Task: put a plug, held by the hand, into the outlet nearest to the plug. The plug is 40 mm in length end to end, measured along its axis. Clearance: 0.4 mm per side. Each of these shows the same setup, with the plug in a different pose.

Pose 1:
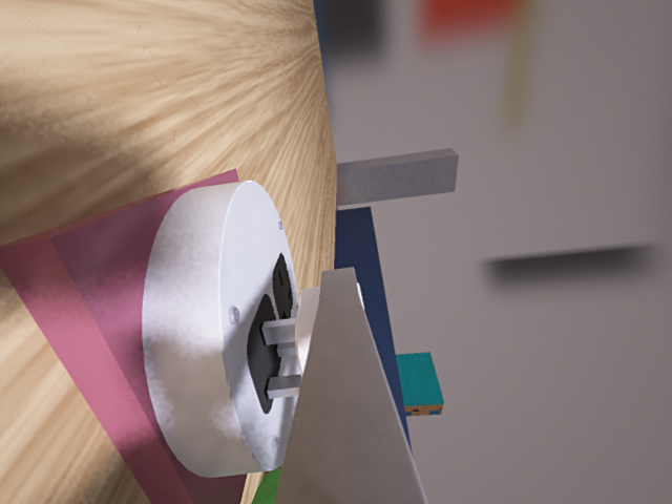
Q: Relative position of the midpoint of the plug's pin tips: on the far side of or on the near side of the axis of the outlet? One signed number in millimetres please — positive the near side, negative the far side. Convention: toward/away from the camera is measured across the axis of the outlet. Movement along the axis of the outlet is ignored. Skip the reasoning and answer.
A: 0
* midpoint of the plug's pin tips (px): [268, 348]
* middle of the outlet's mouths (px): [267, 348]
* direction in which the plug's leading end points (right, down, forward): [-0.99, 0.14, 0.03]

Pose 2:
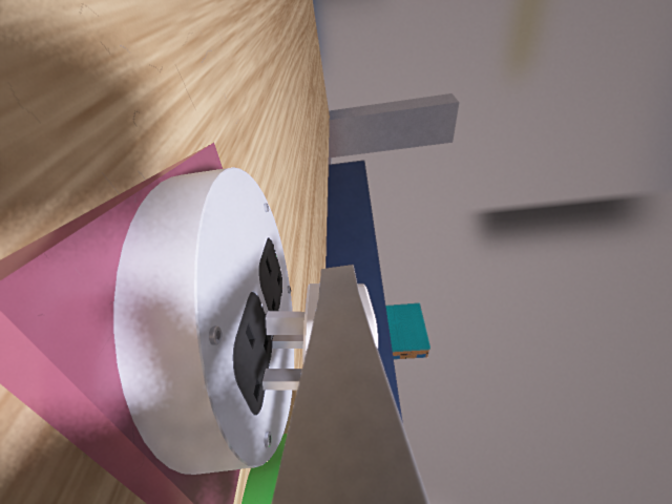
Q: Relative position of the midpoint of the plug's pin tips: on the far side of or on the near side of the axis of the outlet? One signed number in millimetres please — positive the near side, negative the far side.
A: +1
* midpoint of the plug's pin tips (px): [266, 338]
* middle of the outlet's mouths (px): [256, 348]
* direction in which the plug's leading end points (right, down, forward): [-1.00, -0.02, -0.05]

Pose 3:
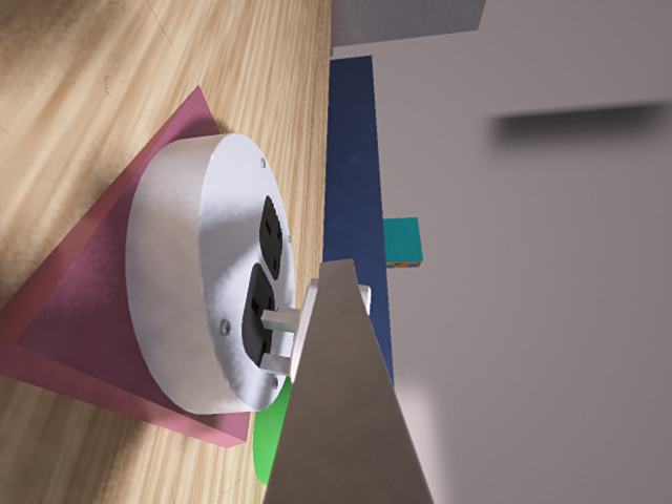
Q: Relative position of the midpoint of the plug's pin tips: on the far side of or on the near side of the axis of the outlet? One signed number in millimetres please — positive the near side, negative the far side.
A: +7
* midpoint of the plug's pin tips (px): [266, 327]
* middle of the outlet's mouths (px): [261, 315]
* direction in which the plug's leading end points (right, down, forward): [-0.99, -0.14, 0.07]

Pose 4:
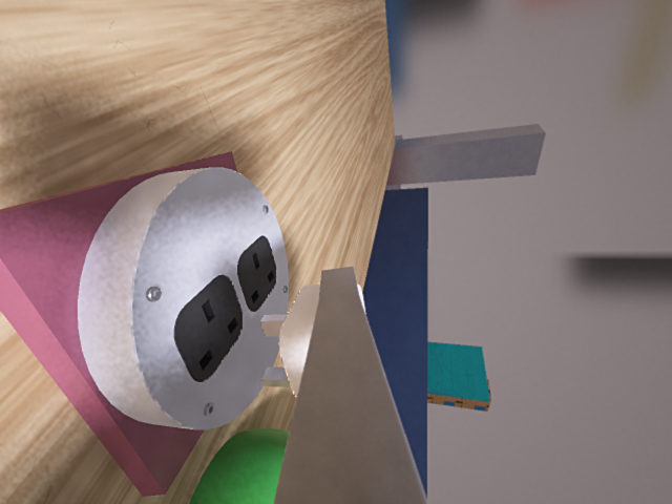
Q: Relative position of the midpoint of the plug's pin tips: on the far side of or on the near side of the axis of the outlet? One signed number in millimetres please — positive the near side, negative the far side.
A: -4
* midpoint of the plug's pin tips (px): [268, 339]
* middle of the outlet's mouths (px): [214, 325]
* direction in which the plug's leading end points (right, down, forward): [-0.97, 0.08, 0.25]

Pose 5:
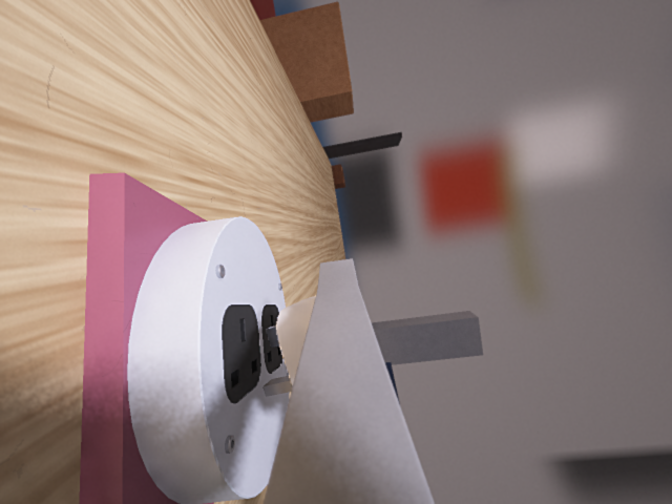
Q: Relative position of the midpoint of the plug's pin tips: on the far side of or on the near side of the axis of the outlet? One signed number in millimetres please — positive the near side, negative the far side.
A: -5
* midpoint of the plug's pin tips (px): [274, 354]
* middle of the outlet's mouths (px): [244, 348]
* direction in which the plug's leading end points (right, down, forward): [-0.91, 0.31, 0.29]
